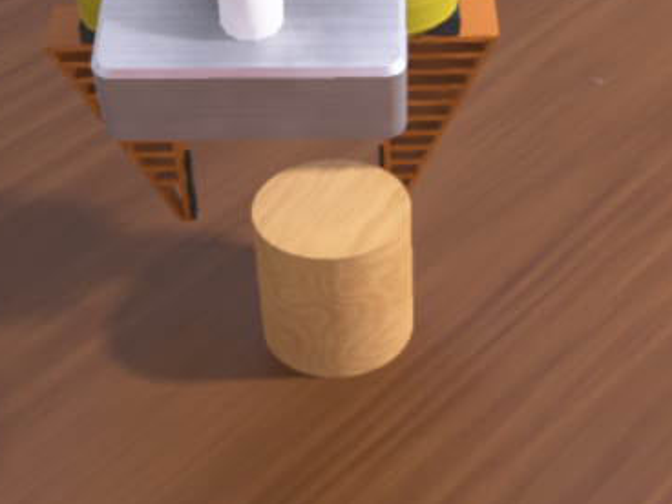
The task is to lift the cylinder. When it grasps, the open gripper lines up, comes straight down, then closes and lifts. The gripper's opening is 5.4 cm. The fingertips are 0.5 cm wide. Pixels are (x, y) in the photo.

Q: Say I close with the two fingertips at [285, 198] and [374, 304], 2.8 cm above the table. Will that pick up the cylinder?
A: Yes.
